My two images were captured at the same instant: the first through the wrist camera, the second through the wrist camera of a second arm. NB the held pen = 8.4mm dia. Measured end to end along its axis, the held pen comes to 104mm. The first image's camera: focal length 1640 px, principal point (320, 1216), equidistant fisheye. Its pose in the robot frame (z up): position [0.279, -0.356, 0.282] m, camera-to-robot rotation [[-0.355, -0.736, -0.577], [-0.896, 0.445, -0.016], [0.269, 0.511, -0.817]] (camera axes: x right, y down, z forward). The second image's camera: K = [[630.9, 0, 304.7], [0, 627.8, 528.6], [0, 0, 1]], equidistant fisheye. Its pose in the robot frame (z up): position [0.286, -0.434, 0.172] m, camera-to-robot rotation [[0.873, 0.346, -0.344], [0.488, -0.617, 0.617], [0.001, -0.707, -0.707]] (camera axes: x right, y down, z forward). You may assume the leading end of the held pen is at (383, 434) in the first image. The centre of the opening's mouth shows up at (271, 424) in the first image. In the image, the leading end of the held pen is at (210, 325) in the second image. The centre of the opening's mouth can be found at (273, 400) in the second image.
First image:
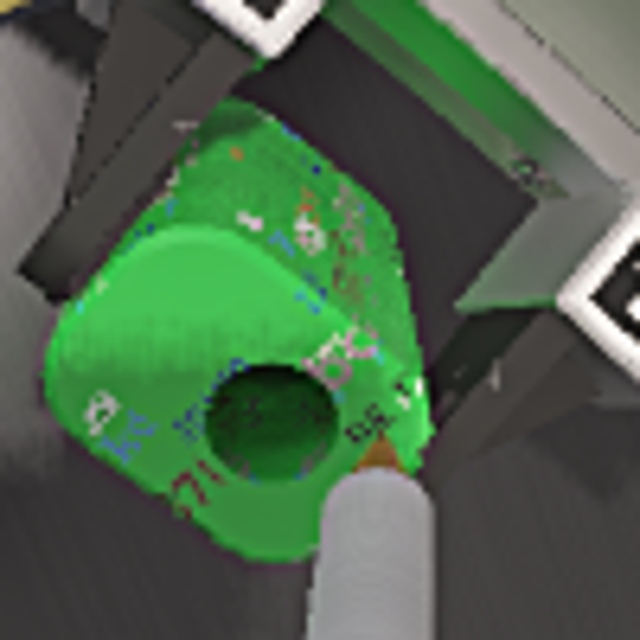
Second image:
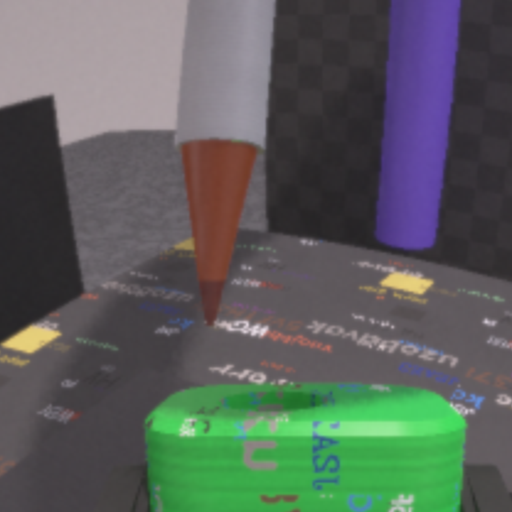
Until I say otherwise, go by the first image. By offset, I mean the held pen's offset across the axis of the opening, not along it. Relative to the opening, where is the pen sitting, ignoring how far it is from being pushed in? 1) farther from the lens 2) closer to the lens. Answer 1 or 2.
2
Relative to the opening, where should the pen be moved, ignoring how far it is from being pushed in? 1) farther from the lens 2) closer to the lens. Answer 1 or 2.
1
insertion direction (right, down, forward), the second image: [0.00, 0.93, 0.38]
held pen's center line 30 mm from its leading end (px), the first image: (372, 593)
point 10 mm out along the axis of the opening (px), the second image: (272, 309)
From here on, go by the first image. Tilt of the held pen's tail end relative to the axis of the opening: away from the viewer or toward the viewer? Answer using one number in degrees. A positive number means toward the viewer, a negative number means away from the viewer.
0
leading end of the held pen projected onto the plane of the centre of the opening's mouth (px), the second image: (213, 416)
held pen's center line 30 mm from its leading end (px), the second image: (228, 33)
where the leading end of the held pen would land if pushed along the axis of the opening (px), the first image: (379, 398)
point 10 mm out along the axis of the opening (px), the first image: (270, 466)
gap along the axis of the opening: 8.9 mm
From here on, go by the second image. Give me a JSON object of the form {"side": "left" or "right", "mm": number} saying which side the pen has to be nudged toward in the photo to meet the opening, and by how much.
{"side": "right", "mm": 6.2}
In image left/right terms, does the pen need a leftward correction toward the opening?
No
